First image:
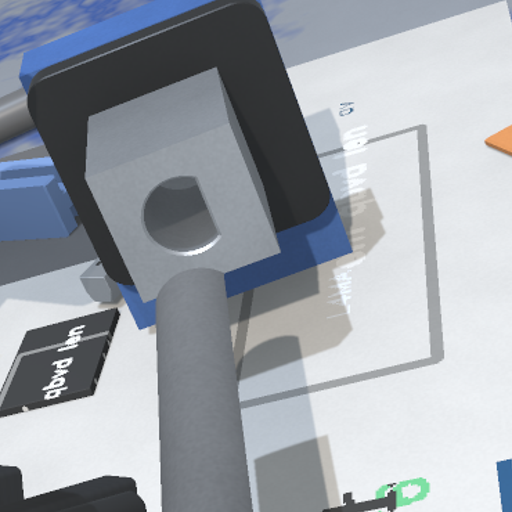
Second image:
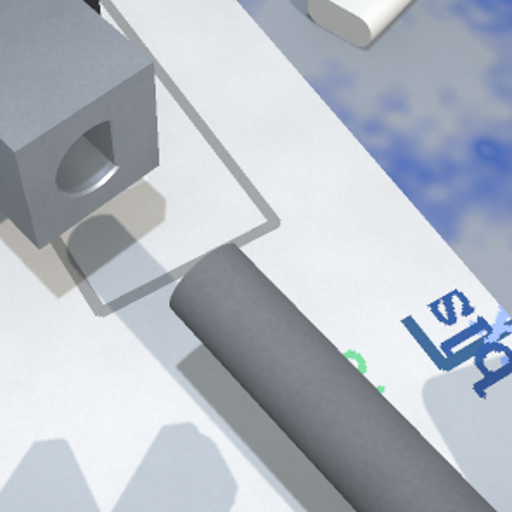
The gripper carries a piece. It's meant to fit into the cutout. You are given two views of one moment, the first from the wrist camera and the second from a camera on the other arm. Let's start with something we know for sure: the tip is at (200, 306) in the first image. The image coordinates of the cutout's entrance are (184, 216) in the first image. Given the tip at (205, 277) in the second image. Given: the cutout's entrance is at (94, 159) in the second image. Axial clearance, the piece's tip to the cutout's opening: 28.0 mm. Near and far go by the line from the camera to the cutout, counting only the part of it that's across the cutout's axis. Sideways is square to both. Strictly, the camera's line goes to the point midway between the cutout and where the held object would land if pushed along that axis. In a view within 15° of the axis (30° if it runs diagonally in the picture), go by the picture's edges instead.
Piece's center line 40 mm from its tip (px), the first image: (214, 461)
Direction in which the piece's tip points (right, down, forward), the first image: [-0.04, -0.52, 0.86]
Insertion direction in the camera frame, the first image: [-0.06, -0.46, 0.88]
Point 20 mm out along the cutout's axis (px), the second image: (172, 233)
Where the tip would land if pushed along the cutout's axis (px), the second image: (95, 173)
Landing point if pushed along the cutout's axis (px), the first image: (191, 233)
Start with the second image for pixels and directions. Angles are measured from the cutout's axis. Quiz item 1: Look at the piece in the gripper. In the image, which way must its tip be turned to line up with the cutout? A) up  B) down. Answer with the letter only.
B
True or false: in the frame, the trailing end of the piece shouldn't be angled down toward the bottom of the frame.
True
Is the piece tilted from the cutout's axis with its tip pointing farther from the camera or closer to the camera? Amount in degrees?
Closer, 2 degrees
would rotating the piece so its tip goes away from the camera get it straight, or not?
yes
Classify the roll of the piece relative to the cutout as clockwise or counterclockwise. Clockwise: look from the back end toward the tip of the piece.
Clockwise
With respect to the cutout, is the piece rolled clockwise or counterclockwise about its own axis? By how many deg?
Clockwise, 17 degrees
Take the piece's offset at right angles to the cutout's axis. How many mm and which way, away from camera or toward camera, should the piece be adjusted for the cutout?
3 mm toward the camera.
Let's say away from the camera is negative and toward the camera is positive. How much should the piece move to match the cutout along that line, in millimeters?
+3 mm
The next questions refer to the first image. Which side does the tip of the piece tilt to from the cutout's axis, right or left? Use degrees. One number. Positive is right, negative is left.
+1
